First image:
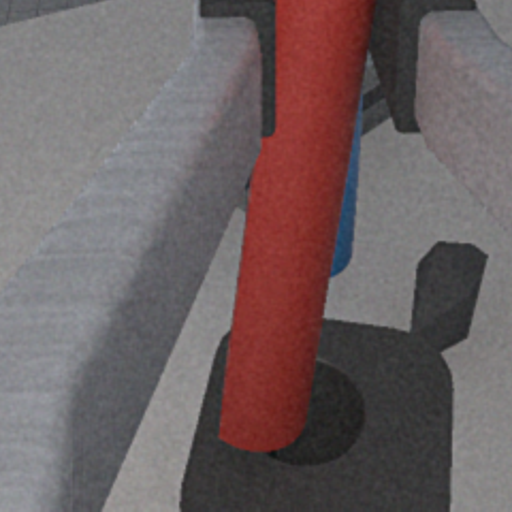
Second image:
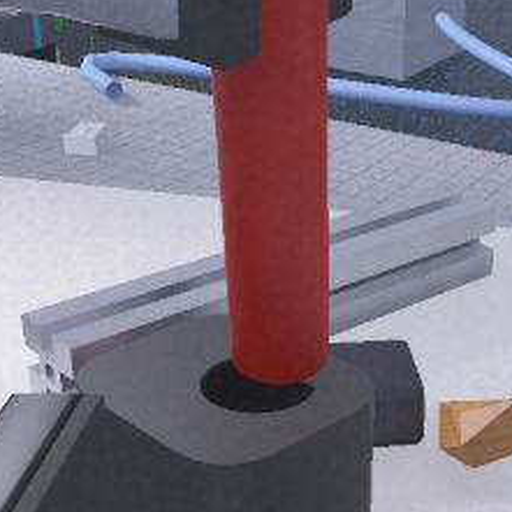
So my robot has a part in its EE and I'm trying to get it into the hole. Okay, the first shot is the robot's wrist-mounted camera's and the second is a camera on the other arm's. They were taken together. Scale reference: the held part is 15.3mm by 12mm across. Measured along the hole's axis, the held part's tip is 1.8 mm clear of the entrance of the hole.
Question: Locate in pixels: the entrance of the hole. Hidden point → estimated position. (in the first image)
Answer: (302, 407)
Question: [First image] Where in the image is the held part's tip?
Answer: (252, 406)
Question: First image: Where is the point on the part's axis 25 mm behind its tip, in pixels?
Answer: (273, 263)
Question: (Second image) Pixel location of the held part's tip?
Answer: (280, 352)
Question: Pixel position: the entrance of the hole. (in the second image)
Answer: (258, 382)
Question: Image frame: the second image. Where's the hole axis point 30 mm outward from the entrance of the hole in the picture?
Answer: (253, 198)
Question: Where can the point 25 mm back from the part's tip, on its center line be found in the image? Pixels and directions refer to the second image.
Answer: (275, 218)
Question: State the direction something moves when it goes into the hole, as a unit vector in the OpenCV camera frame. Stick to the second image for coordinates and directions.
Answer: [-0.05, 0.87, 0.49]
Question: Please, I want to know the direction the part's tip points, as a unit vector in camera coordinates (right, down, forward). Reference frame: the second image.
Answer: [-0.05, 0.76, 0.65]
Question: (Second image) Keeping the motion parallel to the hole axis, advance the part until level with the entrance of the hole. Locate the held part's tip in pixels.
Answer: (280, 362)
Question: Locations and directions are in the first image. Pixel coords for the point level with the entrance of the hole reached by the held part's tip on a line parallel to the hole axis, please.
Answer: (253, 414)
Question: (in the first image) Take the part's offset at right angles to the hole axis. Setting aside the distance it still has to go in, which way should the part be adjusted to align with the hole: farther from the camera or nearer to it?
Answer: Farther
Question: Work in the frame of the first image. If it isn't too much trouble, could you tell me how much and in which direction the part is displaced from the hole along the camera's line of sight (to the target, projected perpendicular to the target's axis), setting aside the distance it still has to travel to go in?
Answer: 0.9 mm toward the camera
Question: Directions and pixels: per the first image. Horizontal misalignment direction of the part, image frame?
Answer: left
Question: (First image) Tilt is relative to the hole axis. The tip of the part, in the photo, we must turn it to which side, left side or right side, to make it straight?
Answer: right
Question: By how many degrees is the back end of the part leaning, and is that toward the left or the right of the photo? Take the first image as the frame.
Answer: 9.3°, toward the right.
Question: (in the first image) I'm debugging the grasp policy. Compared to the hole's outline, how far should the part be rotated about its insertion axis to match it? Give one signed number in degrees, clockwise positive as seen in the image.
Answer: 7.5°
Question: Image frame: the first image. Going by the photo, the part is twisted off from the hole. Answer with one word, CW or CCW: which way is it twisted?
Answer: CCW
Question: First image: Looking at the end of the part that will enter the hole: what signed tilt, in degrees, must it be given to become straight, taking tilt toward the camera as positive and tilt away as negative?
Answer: -5.8°
